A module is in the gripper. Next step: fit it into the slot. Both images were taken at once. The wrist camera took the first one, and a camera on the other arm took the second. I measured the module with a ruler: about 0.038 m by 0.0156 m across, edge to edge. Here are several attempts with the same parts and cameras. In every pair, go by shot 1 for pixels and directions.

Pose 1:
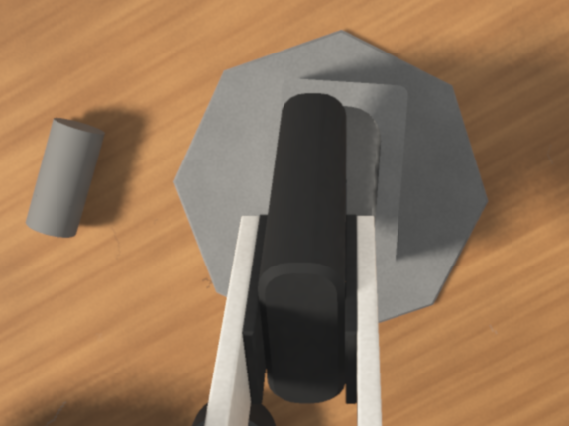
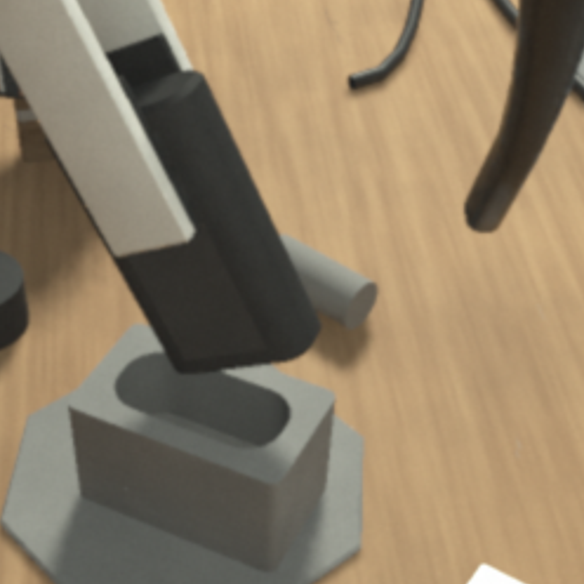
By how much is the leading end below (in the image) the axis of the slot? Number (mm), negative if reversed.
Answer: -9

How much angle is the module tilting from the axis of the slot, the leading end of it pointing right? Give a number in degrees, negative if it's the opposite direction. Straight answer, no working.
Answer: 1

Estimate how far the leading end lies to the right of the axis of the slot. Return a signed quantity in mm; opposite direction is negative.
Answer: -6

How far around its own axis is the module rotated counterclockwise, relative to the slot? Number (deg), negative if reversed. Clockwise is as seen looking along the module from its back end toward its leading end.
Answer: 4

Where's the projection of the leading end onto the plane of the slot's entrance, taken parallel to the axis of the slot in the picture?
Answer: (316, 153)

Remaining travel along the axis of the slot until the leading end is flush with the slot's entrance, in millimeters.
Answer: 13 mm

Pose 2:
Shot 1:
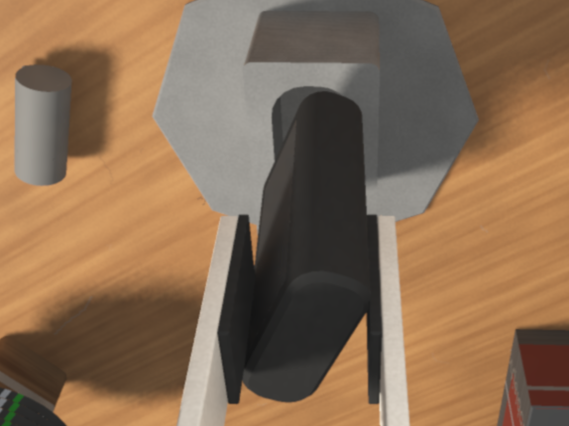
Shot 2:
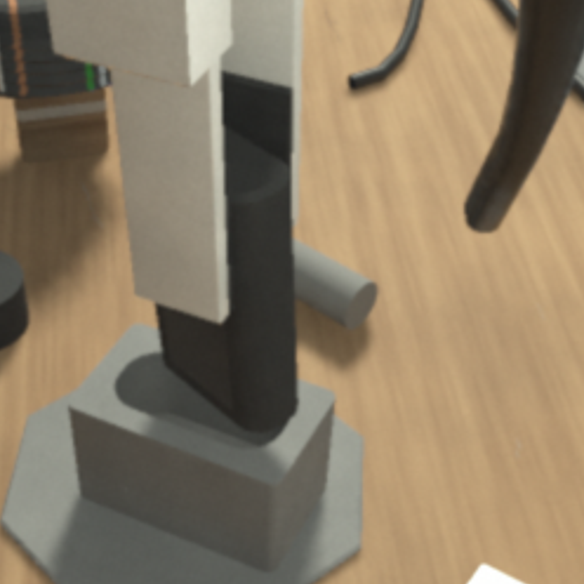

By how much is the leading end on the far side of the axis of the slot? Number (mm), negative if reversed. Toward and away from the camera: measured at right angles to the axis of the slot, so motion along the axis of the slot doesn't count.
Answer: -7

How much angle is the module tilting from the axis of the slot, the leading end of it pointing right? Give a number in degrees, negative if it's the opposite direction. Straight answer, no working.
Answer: -3

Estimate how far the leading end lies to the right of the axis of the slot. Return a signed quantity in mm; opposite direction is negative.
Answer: -1

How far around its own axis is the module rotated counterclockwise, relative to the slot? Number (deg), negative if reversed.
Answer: -23

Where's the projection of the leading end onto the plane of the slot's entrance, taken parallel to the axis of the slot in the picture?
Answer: (312, 137)

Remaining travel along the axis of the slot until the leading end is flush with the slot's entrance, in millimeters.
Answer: 8 mm

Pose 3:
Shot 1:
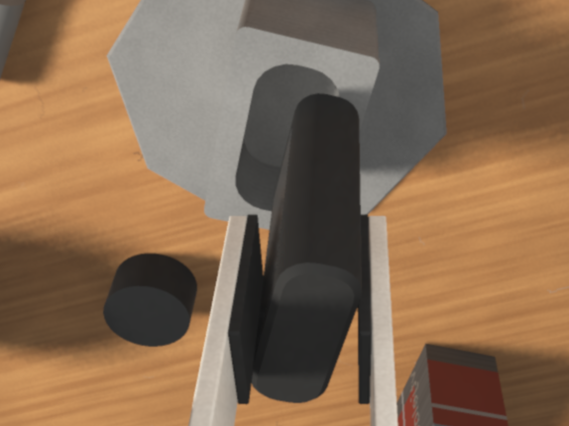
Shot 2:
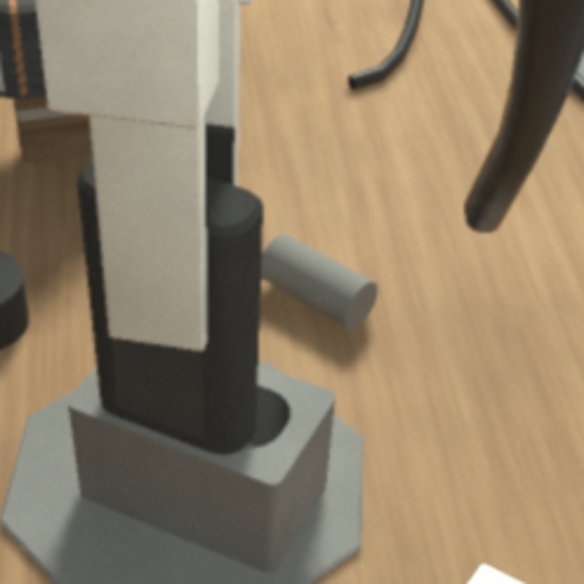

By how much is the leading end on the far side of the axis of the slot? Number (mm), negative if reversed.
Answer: 3

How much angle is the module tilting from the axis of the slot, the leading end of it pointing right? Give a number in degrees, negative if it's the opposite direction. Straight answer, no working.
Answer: 0

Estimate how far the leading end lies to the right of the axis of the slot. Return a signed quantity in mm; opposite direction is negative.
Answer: 8

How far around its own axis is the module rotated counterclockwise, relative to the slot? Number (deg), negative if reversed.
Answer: 0

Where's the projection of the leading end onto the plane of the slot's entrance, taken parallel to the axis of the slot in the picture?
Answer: (314, 157)

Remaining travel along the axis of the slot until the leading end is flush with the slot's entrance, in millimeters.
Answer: 0 mm

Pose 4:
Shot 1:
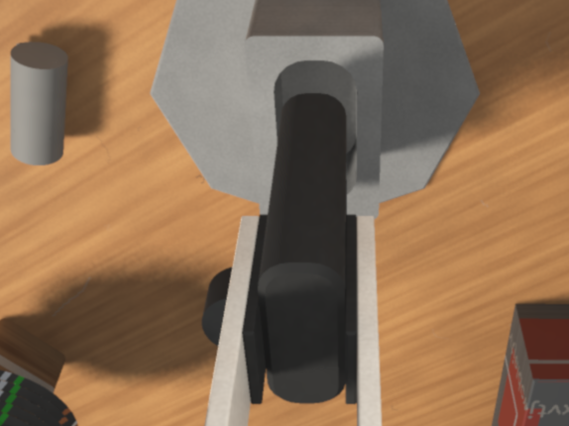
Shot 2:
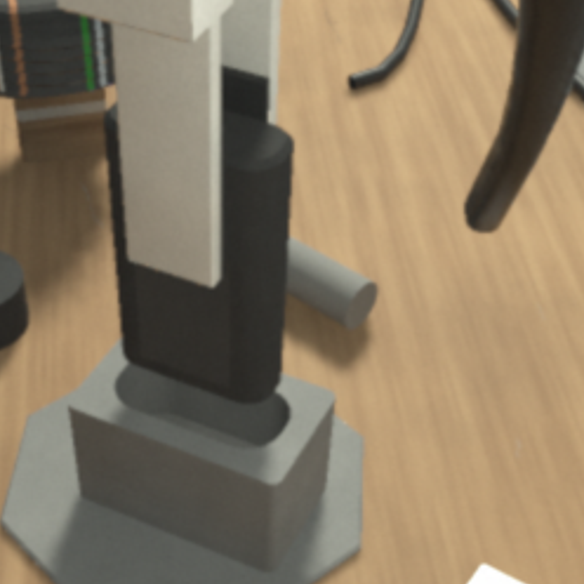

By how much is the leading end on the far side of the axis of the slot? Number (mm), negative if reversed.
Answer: 0

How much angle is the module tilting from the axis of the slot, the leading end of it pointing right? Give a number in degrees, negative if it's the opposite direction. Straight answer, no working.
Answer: 0

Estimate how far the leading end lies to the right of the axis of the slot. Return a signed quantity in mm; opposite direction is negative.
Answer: 0

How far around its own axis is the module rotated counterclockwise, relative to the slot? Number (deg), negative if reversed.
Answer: 0

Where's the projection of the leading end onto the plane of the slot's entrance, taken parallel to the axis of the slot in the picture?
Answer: (316, 136)

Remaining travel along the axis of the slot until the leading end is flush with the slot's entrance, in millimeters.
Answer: 10 mm

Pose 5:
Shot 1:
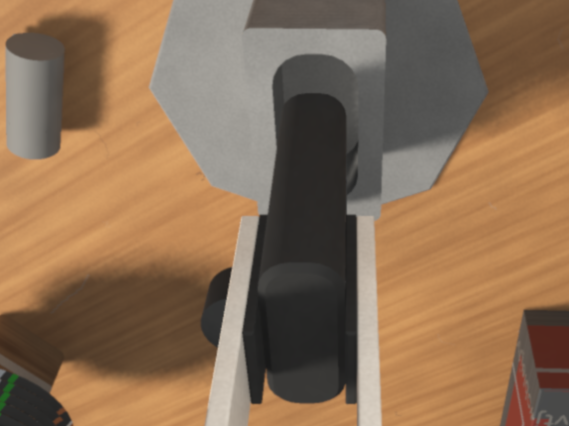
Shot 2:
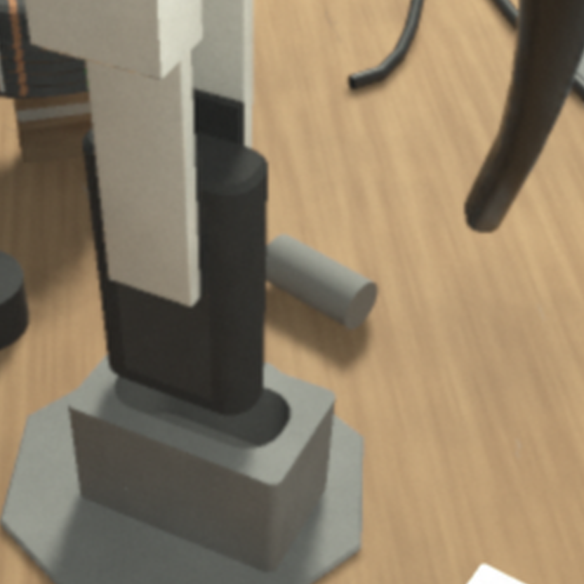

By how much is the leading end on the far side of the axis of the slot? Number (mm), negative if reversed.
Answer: 4

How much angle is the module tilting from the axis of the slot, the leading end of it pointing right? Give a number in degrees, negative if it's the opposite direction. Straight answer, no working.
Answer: -2

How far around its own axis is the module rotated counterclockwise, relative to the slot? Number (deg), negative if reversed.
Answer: 0

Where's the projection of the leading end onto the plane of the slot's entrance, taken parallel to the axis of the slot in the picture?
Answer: (316, 147)

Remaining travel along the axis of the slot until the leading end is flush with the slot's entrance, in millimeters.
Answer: 5 mm
